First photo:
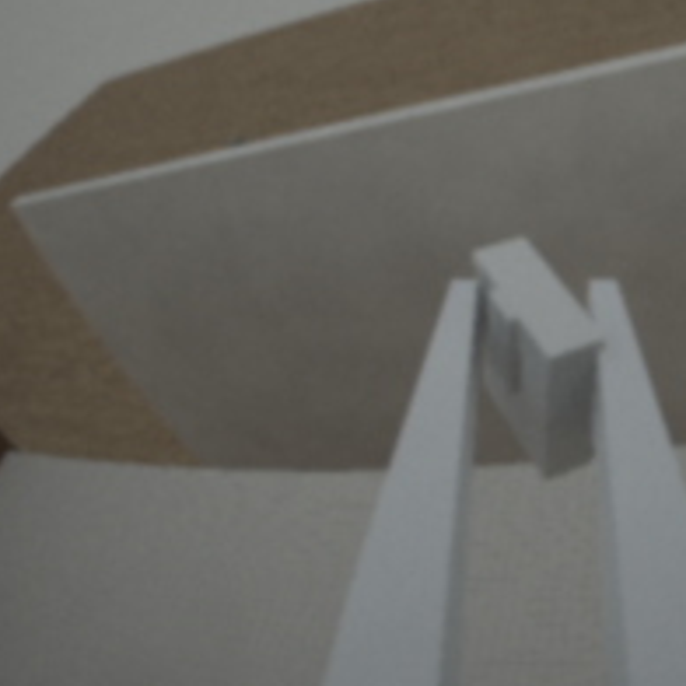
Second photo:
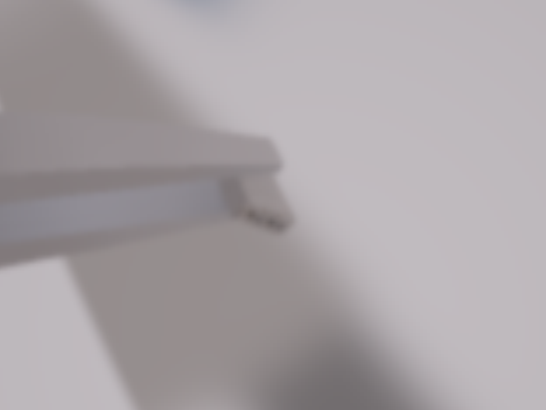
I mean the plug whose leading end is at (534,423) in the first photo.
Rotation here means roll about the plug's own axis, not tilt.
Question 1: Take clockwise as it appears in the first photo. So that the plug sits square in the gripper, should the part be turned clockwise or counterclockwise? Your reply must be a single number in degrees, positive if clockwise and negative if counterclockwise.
26.1

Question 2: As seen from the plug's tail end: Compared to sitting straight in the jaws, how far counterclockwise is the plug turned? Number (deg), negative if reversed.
26.1

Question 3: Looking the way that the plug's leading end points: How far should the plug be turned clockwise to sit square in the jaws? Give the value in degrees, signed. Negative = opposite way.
26.1
